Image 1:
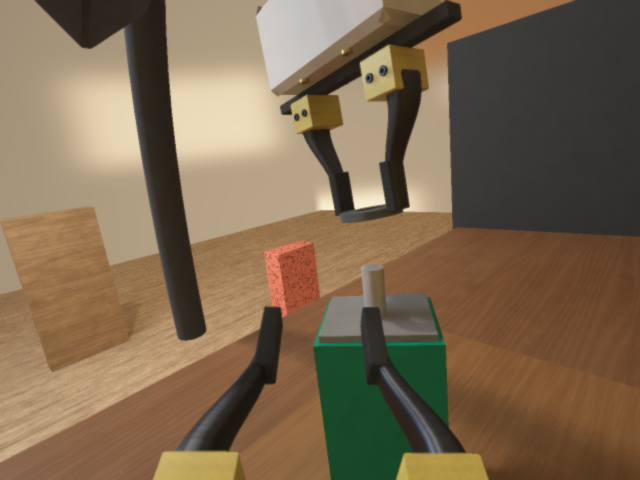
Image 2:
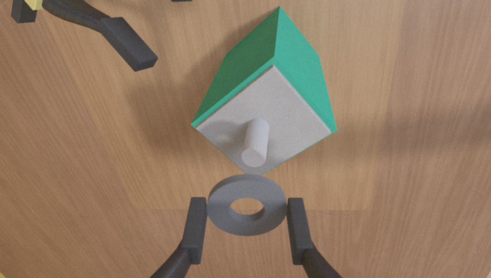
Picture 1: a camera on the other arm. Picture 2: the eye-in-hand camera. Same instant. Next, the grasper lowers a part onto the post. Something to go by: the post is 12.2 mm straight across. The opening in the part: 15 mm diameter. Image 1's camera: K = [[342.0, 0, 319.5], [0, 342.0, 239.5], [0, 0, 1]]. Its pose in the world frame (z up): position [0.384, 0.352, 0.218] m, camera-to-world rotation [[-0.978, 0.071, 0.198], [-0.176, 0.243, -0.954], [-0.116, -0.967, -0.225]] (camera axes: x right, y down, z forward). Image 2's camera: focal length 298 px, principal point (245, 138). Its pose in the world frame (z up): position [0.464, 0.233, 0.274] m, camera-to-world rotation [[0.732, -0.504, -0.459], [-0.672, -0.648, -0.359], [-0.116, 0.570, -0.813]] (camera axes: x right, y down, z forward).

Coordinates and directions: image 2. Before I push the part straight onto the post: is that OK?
Not yet. Swing the part's rear end 6° left, pivoting on its leading end. Move the part 2.6 mm closer to the camera. Then guide it straight on.
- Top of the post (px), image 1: (372, 267)
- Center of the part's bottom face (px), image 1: (371, 216)
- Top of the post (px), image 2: (253, 157)
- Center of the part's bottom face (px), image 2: (246, 202)
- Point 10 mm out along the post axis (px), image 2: (251, 170)
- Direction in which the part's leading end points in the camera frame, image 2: [0.01, -0.57, 0.82]
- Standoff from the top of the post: 27.9 mm
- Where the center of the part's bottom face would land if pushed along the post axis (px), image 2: (253, 161)
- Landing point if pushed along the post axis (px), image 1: (375, 266)
